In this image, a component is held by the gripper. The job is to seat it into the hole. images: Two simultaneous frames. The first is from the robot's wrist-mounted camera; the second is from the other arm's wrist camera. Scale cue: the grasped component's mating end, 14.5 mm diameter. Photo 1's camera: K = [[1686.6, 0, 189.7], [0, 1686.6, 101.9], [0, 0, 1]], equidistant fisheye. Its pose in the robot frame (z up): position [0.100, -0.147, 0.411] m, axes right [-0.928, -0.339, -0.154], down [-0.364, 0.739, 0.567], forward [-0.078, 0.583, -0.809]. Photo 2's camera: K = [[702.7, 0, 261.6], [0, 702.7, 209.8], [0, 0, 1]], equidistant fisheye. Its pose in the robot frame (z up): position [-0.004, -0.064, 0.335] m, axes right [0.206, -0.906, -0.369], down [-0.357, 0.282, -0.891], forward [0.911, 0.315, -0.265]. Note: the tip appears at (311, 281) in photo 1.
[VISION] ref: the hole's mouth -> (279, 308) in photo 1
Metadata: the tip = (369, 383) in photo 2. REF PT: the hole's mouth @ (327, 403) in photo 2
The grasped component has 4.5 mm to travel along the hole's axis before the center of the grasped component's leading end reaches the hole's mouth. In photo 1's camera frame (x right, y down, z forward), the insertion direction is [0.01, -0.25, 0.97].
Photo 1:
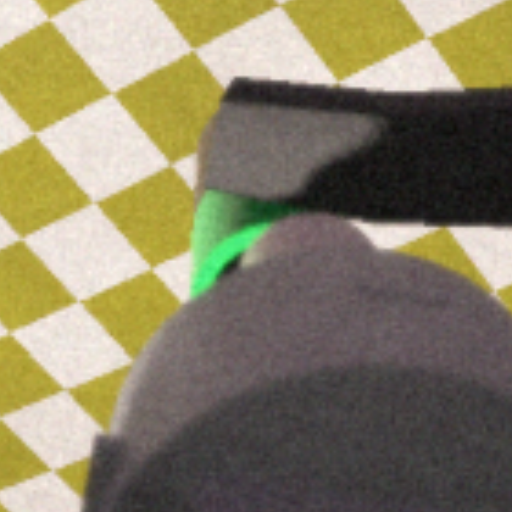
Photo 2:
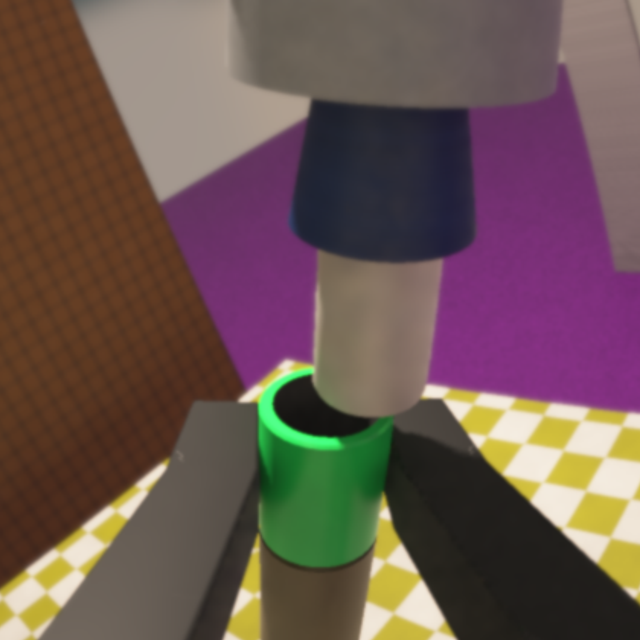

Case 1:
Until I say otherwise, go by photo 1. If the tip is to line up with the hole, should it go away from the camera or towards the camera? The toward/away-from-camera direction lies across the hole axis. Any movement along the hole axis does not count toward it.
Away
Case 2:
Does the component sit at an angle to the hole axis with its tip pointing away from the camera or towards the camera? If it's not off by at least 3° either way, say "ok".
ok
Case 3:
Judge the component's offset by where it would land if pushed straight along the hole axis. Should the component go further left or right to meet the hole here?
left
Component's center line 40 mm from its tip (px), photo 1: (338, 465)
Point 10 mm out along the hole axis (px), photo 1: (282, 346)
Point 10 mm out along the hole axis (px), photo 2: (330, 339)
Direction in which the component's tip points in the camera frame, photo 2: [0.00, 0.93, 0.36]
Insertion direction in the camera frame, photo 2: [0.00, 0.93, 0.36]
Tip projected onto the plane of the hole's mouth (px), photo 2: (366, 411)
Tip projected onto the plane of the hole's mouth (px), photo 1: (308, 265)
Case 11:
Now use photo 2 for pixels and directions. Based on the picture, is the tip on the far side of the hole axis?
No
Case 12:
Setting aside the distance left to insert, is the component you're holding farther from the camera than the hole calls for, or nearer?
Nearer
